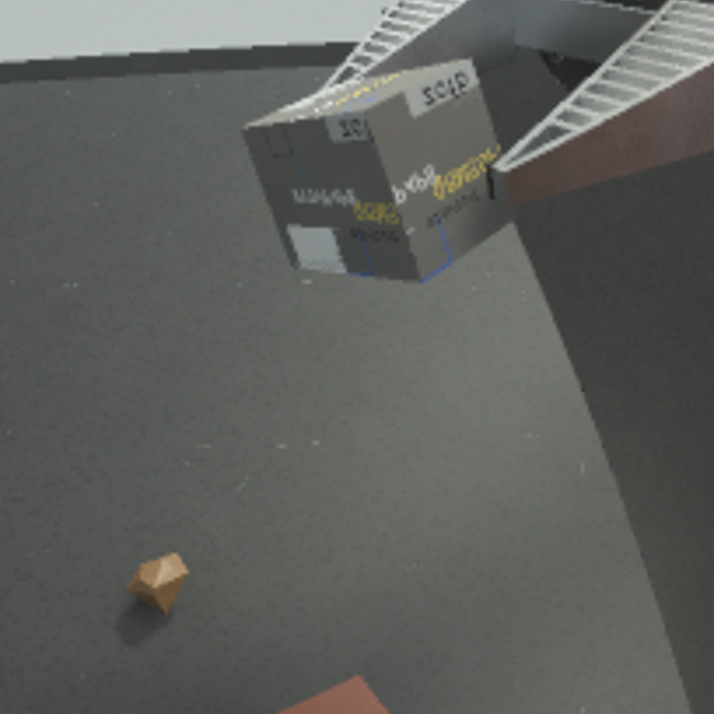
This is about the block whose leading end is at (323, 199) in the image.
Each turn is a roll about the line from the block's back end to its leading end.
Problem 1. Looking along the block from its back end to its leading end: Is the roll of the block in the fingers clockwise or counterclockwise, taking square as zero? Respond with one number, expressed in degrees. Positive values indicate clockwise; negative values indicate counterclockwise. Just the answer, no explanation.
18
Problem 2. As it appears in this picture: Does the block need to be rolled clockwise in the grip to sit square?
Yes
